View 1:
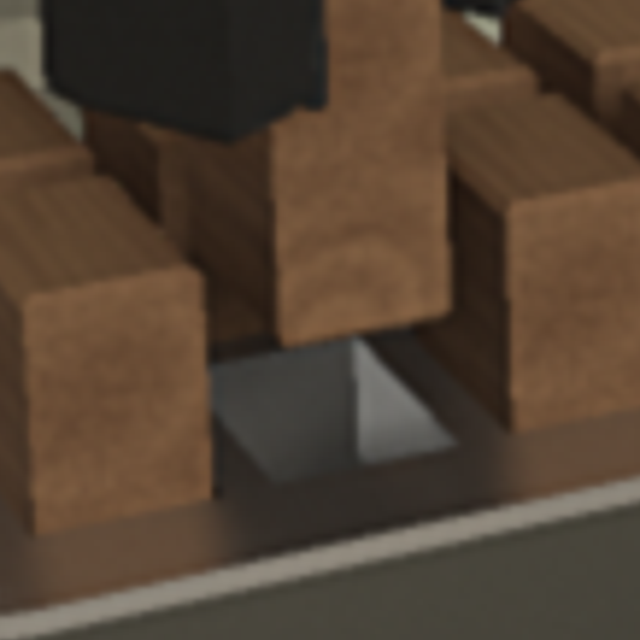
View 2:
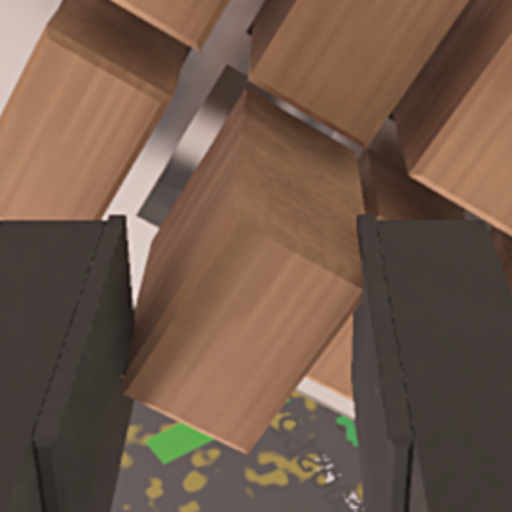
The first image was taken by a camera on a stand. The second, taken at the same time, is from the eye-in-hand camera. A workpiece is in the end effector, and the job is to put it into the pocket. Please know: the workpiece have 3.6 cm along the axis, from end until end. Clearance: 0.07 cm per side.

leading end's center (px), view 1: (317, 286)
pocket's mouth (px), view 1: (316, 407)
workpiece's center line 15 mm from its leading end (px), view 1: (311, 131)
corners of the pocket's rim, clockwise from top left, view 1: (179, 371), (355, 336), (458, 445), (275, 484)
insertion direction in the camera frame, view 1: [0.02, 0.97, 0.24]
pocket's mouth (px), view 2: (233, 173)
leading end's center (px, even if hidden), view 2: (250, 194)
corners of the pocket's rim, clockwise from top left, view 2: (226, 63), (336, 128), (240, 271), (135, 215)
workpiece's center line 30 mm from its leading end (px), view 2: (243, 312)
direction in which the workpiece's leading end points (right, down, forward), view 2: [0.00, -0.49, 0.87]
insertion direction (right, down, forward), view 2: [0.00, -0.49, 0.87]
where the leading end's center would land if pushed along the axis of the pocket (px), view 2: (253, 163)
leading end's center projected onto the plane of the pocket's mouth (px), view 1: (322, 393)

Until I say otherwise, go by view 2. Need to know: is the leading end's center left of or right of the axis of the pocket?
right

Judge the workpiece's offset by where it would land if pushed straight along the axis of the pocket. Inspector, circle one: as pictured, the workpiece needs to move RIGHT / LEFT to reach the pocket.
Left

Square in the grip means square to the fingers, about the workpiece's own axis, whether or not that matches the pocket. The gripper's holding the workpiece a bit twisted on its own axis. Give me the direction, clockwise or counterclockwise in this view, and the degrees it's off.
Clockwise, 32°

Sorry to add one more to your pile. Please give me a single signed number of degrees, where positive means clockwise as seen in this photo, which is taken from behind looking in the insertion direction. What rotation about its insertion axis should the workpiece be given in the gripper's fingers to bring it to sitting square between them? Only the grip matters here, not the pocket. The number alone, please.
-32

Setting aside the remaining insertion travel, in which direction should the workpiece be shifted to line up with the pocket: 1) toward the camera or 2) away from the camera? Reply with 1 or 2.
2

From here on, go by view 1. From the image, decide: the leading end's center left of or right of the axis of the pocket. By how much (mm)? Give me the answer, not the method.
right, 0.6 mm

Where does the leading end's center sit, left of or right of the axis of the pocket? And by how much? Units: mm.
right, 0.6 mm
